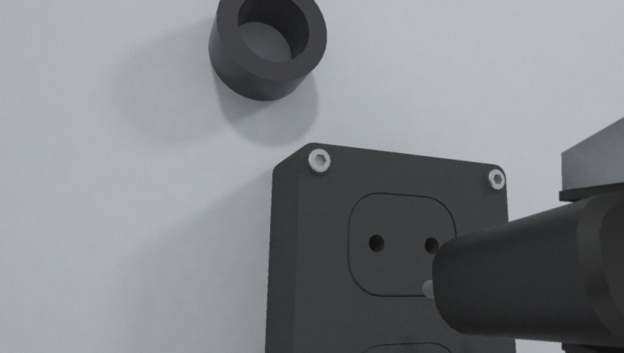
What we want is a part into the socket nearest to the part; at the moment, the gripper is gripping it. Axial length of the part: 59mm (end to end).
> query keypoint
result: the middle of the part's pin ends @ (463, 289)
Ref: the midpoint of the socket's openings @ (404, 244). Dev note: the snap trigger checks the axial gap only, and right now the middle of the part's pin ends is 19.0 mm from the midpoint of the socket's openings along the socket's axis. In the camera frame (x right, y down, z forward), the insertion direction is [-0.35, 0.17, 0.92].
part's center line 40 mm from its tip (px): (591, 277)
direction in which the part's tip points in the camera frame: [-0.23, 0.29, 0.93]
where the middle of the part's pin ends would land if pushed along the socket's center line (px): (420, 285)
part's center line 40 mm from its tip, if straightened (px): (616, 306)
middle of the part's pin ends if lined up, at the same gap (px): (444, 242)
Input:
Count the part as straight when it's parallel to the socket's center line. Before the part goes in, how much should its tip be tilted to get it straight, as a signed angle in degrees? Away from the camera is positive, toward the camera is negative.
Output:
-7°
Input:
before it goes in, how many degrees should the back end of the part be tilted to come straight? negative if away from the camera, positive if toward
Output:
-7°
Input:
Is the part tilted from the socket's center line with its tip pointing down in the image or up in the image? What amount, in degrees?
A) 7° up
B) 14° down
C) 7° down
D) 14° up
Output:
C
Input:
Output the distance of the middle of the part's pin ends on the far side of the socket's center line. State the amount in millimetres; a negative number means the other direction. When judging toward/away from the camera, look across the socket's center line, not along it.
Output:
5.3
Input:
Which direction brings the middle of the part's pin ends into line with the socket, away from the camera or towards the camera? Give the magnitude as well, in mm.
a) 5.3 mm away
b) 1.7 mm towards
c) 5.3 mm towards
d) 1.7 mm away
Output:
c
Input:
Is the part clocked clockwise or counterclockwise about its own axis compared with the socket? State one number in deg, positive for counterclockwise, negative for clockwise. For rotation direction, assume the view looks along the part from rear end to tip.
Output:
0
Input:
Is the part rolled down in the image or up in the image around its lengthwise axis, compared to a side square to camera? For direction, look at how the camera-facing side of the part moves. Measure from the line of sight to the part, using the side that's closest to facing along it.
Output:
up
